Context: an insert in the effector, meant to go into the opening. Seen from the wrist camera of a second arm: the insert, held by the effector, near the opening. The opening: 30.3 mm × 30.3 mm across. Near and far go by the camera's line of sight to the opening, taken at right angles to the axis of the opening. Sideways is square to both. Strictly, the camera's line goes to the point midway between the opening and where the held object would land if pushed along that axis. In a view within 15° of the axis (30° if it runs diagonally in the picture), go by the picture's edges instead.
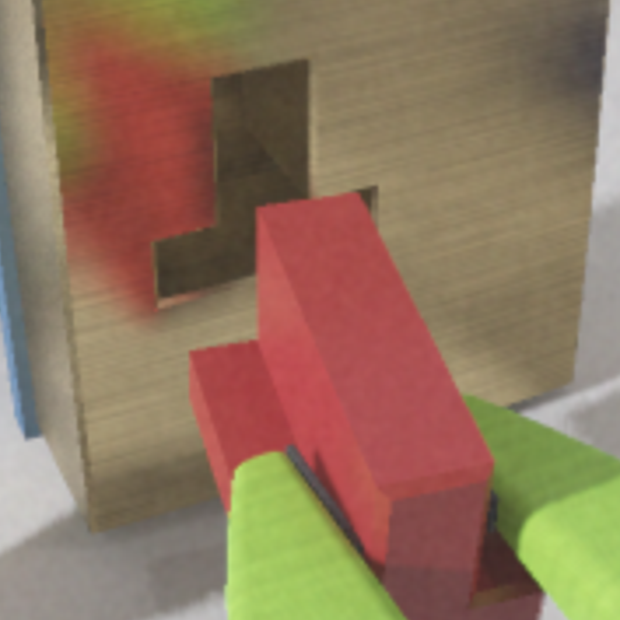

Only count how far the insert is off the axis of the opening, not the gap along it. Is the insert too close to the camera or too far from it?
Too far
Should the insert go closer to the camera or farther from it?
Closer
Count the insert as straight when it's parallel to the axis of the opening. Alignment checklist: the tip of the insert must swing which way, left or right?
left
